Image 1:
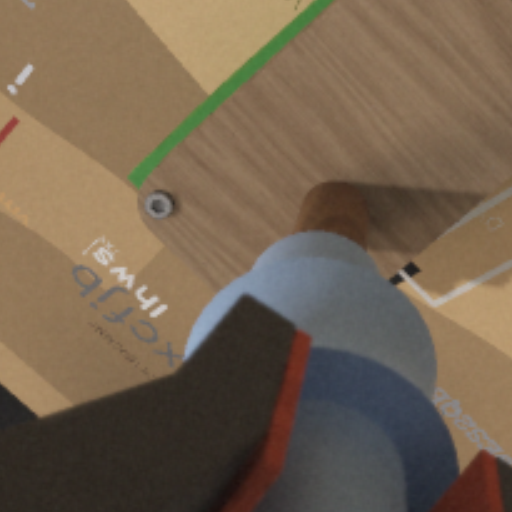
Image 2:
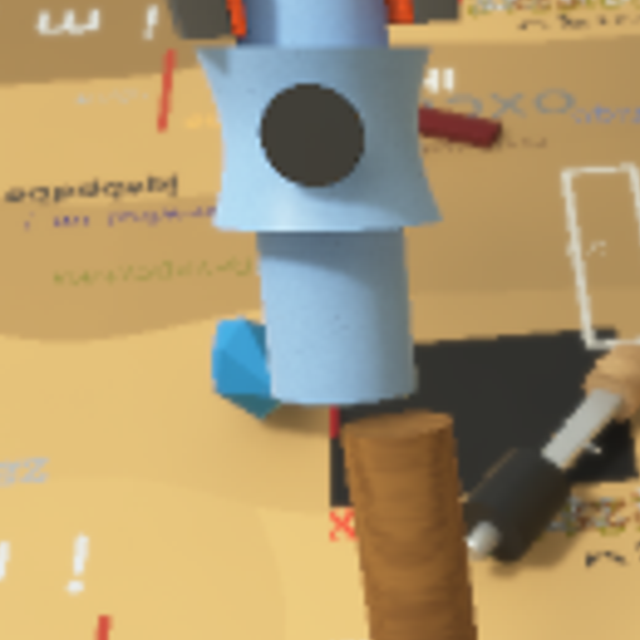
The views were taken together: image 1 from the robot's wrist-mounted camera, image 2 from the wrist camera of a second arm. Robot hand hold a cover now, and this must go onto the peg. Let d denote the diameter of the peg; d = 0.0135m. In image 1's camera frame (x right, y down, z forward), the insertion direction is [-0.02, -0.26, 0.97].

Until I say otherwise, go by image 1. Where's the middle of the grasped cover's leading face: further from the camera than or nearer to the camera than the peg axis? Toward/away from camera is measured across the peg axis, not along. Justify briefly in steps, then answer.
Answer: Image 1: leading end at (315, 295), peg at (308, 355)
Image 2: leading end at (344, 392), peg at (396, 424)
Let g be the gap along the axis, d the offset away from image 1's camera, and s the offset to the right in image 1
s ≈ -0.6 mm
In image 1 it looks -7.7 mm out along the axis: 0.46 g + 0.89 d = -7.7
In image 2 it looks 4.6 mm out along the axis: 0.98 g - 0.19 d + 0.12 s = 4.6
Solving: g = 2.8 mm, d = -10.1 mm
Answer: nearer
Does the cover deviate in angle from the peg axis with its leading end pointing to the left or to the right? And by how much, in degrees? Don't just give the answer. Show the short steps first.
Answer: Leading end at (315, 295)
30 mm back along its center line: (309, 418)
If it were straight, that would be at (292, 416)
The difference has a component of 17.2 px to the right
At about 10.11 px/mm, that's 17.2 / 10.11 = 1.7 mm
Its tail end leans asin(1.7 / 30) = 3° that way, so its leading end points to the left
Answer: left, 3 deg
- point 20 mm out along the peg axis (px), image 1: (294, 436)
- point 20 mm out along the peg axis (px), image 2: (375, 261)
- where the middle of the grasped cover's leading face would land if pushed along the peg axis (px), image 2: (348, 414)
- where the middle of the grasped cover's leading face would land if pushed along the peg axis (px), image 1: (317, 286)
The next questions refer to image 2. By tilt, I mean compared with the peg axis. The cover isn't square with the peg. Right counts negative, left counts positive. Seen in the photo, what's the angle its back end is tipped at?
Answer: -3°
